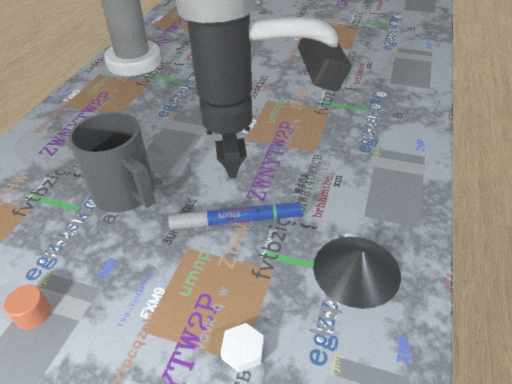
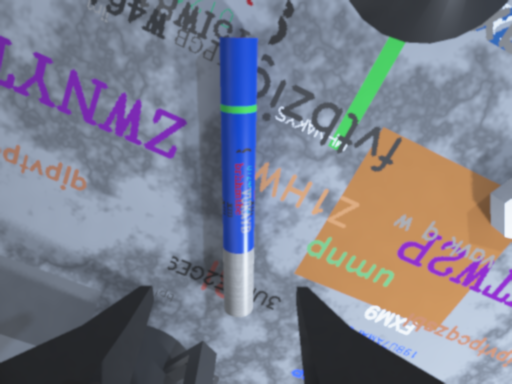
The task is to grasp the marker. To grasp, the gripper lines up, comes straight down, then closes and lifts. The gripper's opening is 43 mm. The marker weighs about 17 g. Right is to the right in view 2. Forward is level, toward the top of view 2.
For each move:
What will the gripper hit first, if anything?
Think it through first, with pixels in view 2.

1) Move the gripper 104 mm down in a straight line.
Path of the gripper's tip: (224, 292) to (240, 173)
Height above the table: 84 mm to -20 mm
After 85 mm, a finger hits the table at (285, 191).
Answer: The table
